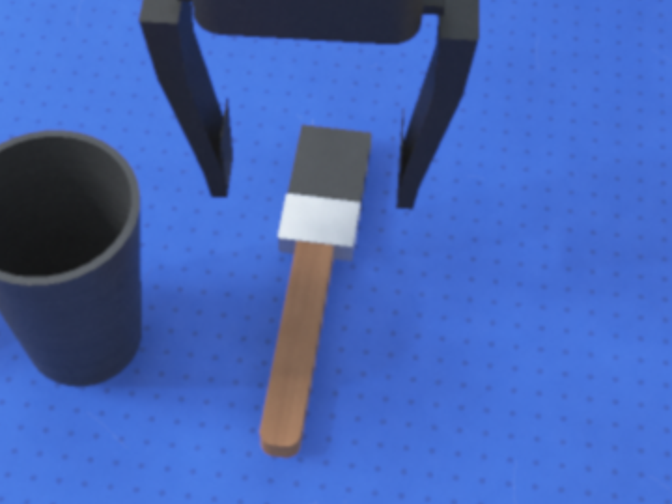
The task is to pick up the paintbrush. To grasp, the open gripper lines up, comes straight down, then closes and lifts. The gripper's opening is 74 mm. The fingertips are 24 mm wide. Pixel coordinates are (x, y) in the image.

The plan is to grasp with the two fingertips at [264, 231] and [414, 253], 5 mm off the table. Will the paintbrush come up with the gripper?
Yes
